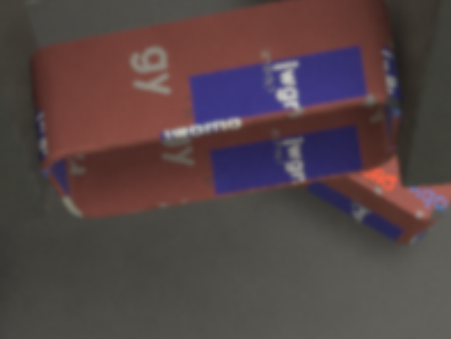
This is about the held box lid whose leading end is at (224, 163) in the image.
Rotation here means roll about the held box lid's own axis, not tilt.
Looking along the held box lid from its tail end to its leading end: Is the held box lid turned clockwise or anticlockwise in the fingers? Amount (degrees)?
5° clockwise
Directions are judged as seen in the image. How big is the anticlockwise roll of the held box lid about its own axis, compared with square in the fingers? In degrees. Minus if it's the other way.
5
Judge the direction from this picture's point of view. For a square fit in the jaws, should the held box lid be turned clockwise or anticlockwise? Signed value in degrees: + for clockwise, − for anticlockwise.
5
